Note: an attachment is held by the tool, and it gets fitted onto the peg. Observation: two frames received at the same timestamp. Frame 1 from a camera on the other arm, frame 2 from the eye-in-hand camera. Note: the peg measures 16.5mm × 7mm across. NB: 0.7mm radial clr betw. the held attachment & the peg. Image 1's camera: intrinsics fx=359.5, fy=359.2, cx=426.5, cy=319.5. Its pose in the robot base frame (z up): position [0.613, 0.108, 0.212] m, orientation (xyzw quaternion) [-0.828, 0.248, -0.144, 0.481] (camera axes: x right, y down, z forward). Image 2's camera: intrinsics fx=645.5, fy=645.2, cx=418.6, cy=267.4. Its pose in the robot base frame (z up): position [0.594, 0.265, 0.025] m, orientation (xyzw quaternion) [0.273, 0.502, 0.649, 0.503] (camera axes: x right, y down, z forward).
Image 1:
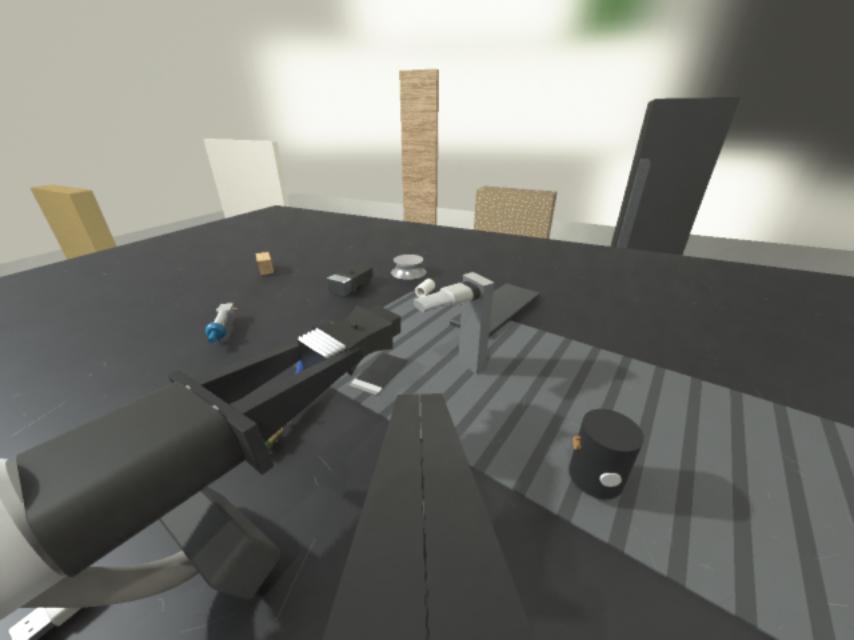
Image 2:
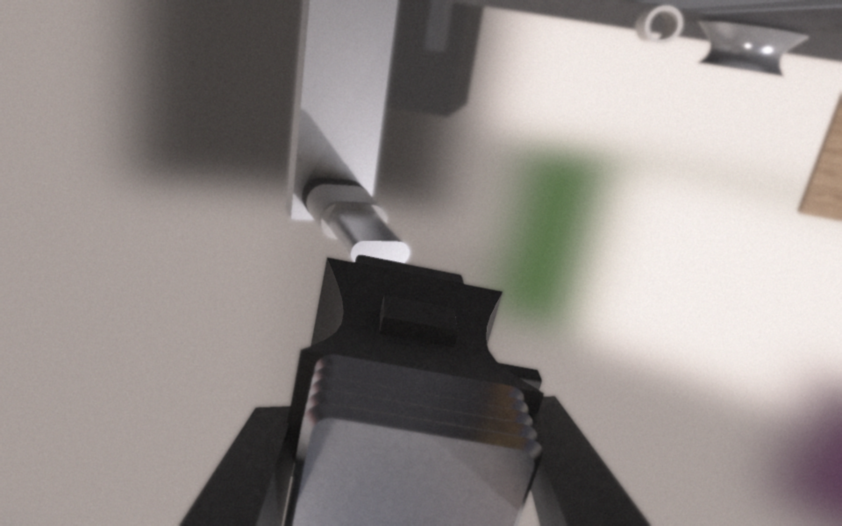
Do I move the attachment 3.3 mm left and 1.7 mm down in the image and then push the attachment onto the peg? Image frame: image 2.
No. That move goes the wrong way. Tilt the attachment's tail end 18.1 degrees right and 2.9 degrees down in the image, pivoting on its leading end. Turn it 4.0 degrees counterclockwise, as seen from its tail end. Move the attachment 3.3 mm right and 1.7 mm down in the image. Then slide it straight on.
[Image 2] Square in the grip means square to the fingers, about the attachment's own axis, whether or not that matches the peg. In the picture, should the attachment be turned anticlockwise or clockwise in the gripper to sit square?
anticlockwise
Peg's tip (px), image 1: x=418, y=305
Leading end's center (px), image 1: x=389, y=318
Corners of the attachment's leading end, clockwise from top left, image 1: x=377, y=304, x=401, y=316, x=401, y=333, x=377, y=321
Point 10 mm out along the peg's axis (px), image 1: x=407, y=309
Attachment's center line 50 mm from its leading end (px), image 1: x=335, y=348
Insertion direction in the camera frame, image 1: [0.84, -0.27, 0.48]
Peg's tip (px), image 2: x=380, y=253
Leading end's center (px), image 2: x=403, y=293
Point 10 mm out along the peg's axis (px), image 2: x=392, y=267
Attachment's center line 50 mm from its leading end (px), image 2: x=408, y=422
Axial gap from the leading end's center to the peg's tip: 28.4 mm
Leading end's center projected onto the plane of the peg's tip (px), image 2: x=368, y=249
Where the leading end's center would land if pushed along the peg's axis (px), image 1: x=421, y=308
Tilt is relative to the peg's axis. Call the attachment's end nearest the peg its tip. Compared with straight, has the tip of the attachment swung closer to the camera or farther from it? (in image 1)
farther
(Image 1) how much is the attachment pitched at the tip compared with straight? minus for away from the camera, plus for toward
-15.7°
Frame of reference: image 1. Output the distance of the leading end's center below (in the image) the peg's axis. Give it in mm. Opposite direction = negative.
2.9
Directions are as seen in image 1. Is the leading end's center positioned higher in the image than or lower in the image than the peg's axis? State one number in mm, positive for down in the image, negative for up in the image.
2.9
